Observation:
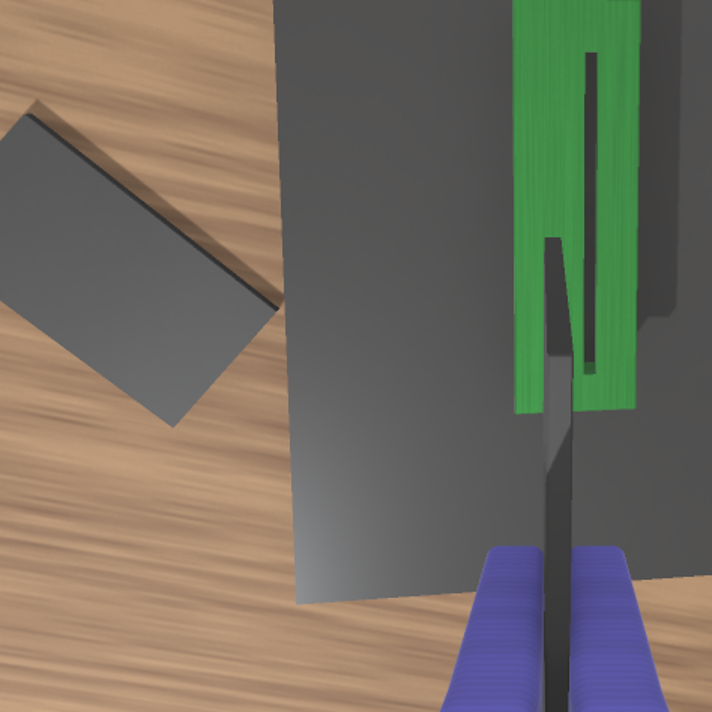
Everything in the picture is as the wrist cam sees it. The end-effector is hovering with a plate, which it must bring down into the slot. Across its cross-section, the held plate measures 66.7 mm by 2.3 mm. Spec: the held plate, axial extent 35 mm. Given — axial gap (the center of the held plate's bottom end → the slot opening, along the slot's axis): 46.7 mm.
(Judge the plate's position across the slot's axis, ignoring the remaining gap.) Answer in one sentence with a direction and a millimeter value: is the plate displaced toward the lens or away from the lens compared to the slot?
It is displaced 20.7 mm away from the lens.
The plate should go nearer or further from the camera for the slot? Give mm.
Nearer, 20.7 mm.
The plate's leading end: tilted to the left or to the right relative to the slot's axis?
right
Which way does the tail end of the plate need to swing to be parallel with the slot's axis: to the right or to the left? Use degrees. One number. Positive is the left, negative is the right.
-5
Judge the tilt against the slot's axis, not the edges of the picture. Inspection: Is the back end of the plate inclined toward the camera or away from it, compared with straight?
The back end is inclined 2° away from the camera.
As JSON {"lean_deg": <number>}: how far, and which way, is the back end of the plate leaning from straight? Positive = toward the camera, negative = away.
{"lean_deg": -2}
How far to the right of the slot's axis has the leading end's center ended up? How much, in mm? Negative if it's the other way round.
-20.3
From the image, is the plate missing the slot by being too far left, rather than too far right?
Yes
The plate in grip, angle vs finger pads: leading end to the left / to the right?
left
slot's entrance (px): (590, 216)
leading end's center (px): (551, 464)
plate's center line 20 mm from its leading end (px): (553, 570)
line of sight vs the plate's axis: 33°
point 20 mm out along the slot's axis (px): (606, 238)
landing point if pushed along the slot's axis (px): (531, 343)
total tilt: 5°
